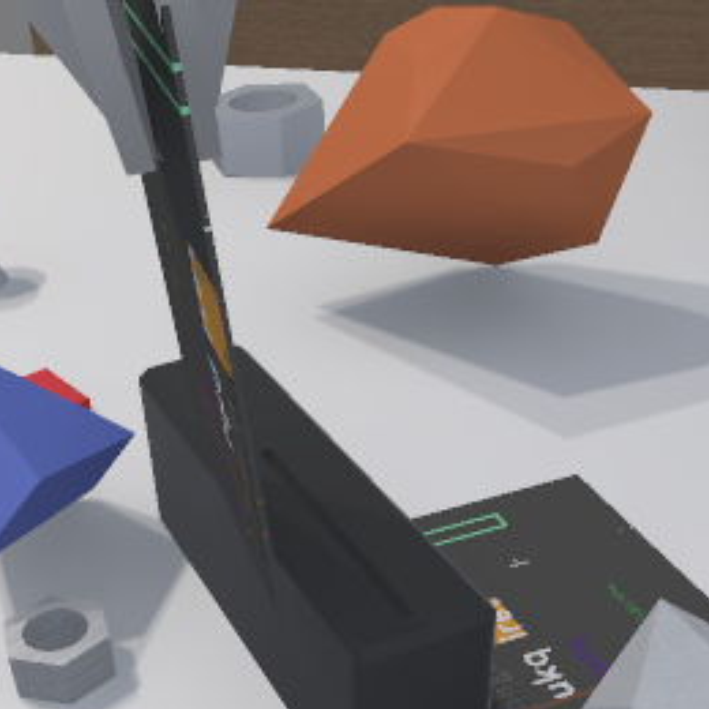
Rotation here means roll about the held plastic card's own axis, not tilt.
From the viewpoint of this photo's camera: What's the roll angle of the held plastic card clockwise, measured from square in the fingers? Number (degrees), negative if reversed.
-11
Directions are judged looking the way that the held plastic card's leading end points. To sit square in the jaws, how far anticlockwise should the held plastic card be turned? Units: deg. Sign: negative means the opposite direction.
-11
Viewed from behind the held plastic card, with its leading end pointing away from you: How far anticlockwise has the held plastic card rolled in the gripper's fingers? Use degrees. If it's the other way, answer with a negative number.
11
